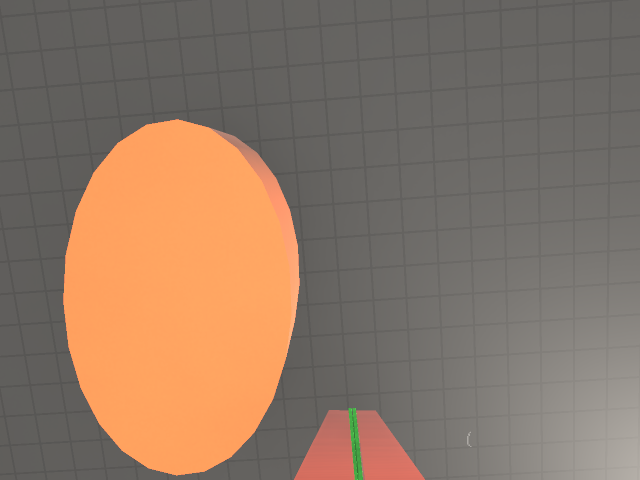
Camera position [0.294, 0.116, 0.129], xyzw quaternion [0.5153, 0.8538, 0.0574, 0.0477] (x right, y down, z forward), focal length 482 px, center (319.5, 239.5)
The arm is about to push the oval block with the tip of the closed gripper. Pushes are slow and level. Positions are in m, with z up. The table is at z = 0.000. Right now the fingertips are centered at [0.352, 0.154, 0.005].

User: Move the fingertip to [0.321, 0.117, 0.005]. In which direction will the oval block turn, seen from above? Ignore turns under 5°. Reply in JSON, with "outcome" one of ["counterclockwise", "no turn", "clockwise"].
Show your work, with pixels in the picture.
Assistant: The push goes from [351, 423] to [283, 262].
In the picture, it goes mostly up.
The center of mass is at [194, 291]. Projected to the push's height, it's at [203, 283].
The push's line passes right of the center of mass.
Pushing up, right of the center of mass, turns it counterclockwise.
Answer: {"outcome": "counterclockwise"}

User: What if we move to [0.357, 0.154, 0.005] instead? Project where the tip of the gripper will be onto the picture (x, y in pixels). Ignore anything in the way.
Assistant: [343, 437]
